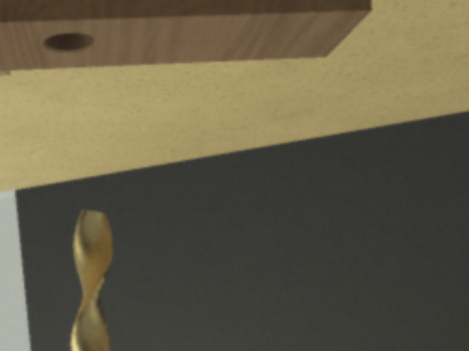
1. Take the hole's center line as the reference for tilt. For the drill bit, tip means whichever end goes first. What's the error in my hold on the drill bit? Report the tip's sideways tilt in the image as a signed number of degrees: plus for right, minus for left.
7°
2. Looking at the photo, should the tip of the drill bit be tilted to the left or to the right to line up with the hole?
To the left.
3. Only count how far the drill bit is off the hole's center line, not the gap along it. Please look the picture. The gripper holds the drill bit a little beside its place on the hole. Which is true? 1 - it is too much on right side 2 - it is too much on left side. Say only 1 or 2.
1
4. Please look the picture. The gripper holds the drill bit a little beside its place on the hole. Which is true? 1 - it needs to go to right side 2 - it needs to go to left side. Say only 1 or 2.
2
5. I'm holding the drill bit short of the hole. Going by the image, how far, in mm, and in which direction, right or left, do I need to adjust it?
1.5 mm, left
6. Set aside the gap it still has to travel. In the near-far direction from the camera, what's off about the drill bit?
It's too near the camera.
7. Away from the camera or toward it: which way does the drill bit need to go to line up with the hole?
away
